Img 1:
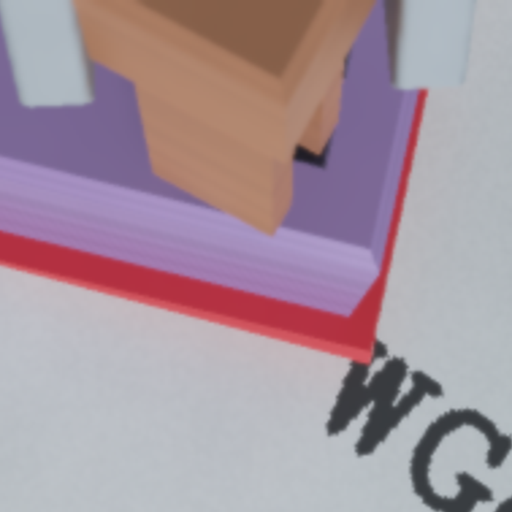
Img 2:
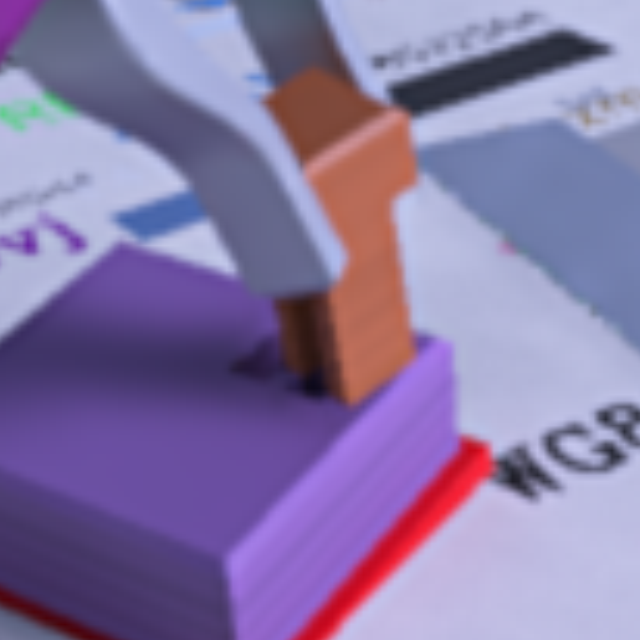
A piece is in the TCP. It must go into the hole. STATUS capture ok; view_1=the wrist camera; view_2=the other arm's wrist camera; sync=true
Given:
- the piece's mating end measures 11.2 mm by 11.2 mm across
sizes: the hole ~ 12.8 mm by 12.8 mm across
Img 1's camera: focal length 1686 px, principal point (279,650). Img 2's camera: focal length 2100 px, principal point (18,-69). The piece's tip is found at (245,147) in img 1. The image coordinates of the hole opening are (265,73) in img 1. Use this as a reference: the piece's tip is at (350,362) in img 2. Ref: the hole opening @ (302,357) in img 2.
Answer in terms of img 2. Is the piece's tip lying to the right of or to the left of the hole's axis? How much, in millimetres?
5.7 mm right
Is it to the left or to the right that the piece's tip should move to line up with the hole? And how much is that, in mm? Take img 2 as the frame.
5.7 mm left
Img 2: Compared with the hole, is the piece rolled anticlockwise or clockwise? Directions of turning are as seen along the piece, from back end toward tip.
Clockwise
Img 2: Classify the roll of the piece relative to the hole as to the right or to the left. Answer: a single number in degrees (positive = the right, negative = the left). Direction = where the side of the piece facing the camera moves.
-17
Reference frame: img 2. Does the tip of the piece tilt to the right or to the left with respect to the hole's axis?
Right
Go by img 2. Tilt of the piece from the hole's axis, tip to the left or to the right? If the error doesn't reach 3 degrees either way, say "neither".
Right
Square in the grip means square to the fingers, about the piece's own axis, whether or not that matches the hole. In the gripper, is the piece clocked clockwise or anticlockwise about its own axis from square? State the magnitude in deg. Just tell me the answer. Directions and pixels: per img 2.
32 degrees clockwise
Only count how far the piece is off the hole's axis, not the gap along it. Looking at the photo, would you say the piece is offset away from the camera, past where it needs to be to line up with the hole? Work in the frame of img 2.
No
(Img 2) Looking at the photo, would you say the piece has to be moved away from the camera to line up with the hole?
Yes
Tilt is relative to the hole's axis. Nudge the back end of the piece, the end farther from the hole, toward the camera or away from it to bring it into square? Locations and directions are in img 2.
Away from it
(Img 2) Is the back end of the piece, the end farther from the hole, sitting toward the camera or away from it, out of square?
Toward the camera
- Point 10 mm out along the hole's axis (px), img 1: (280,25)
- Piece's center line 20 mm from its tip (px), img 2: (328,231)
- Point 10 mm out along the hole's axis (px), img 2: (296,289)
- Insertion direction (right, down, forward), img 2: [0.12, 0.91, 0.39]
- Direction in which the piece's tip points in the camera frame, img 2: [0.20, 0.86, 0.47]
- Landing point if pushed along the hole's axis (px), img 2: (351,375)
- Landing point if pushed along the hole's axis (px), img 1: (243,154)
